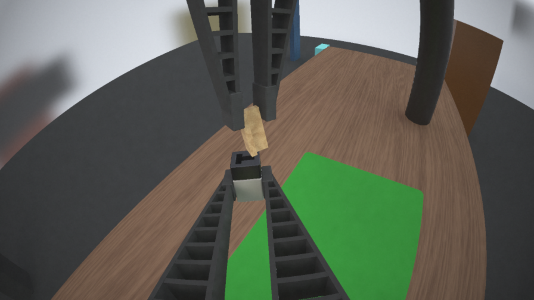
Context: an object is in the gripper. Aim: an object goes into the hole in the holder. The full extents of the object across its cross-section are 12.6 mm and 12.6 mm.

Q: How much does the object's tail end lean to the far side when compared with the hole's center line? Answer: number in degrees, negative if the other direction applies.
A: 2
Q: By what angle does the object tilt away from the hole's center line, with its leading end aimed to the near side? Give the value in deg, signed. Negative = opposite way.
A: 2
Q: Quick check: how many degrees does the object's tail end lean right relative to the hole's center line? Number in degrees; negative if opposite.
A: -8
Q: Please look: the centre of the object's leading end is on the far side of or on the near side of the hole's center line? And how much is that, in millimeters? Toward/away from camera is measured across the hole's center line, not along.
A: 7.1 mm to the near side
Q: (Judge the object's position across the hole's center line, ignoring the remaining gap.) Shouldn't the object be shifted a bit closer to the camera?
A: No
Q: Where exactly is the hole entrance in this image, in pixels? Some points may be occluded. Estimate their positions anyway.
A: (245, 157)
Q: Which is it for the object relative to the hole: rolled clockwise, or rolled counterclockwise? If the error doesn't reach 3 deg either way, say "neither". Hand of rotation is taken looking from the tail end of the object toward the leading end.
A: Counterclockwise
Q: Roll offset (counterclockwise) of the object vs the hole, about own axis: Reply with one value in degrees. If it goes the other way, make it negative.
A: 19
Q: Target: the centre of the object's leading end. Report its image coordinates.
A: (258, 149)
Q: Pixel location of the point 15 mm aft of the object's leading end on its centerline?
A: (252, 128)
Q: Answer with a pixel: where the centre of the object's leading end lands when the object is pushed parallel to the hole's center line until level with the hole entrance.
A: (259, 161)
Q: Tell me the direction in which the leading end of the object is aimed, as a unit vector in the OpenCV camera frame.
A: [0.21, 0.84, 0.49]
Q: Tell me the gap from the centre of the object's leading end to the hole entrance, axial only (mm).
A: 9.6
